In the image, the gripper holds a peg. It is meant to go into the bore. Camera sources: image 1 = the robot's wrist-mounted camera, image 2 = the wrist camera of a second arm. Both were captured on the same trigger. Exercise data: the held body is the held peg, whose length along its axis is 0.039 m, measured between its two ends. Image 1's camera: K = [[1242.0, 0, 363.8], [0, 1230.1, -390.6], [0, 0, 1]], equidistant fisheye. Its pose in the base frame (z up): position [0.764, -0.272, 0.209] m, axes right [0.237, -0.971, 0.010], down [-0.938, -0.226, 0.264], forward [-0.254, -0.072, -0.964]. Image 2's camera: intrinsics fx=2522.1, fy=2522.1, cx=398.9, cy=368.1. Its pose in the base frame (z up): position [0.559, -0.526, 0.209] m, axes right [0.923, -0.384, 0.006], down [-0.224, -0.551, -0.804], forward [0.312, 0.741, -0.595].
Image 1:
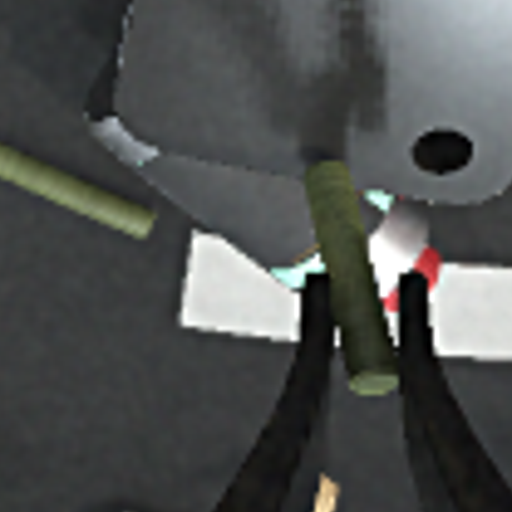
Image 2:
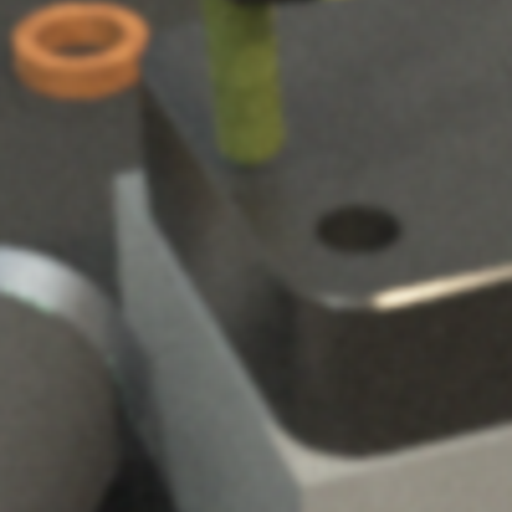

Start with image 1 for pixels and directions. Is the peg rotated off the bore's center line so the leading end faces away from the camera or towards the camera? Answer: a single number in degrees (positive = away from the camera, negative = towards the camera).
-11
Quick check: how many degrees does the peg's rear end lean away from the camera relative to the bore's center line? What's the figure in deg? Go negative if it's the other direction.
+11
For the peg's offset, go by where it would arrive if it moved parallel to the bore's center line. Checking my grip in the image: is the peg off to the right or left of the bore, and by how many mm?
Left, 18.0 mm
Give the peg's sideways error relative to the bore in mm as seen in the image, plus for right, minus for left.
-18.0 mm
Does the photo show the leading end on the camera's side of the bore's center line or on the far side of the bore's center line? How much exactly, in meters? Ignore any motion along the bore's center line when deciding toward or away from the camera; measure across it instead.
far side, 0.0011 m
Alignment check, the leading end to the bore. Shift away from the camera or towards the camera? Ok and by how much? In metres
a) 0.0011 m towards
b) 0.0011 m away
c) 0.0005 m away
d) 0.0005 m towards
a
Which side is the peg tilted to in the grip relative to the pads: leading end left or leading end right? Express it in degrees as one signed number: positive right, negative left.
-11
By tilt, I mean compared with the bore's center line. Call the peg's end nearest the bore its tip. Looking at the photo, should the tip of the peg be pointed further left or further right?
It should be pointed further right.
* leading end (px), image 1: [325, 171]
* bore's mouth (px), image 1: [442, 152]
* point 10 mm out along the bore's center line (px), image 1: [446, 194]
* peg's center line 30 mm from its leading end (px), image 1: [363, 331]
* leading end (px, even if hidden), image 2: [251, 143]
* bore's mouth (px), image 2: [358, 229]
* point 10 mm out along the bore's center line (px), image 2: [357, 150]
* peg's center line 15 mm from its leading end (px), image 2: [241, 45]
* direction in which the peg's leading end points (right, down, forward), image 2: [0.02, 0.63, 0.78]
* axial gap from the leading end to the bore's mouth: 0.0025 m
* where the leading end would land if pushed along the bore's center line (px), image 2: [252, 162]
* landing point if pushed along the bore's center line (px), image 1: [325, 161]
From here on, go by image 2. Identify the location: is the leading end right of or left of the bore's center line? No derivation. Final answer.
left
